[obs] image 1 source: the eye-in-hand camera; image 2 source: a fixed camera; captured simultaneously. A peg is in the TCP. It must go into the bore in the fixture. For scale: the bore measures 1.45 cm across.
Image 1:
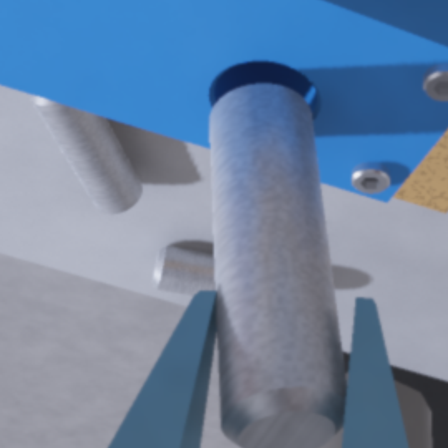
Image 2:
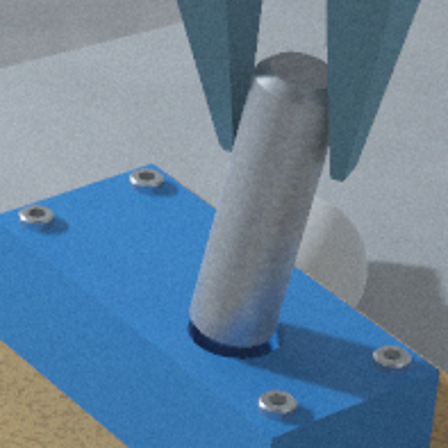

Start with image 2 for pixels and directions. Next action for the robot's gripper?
Tilt the peg's tail end 9° left, pivoting on its tip. Shift the peg 1.1 mm right and 0.8 mm farther from the camera. Then slide it straight in.
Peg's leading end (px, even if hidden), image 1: (260, 110)
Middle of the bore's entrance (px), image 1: (265, 100)
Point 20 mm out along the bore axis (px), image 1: (251, 214)
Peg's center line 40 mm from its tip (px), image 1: (281, 359)
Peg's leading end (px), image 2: (229, 328)
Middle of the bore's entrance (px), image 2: (236, 331)
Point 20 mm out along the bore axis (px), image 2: (245, 225)
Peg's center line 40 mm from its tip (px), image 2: (288, 122)
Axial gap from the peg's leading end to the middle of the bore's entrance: 1.0 mm
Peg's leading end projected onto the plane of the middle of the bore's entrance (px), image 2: (229, 333)
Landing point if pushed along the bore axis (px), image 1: (261, 105)

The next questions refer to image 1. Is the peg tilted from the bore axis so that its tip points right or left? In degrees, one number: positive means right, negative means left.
-8

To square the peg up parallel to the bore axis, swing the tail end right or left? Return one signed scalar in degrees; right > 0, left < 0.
-8
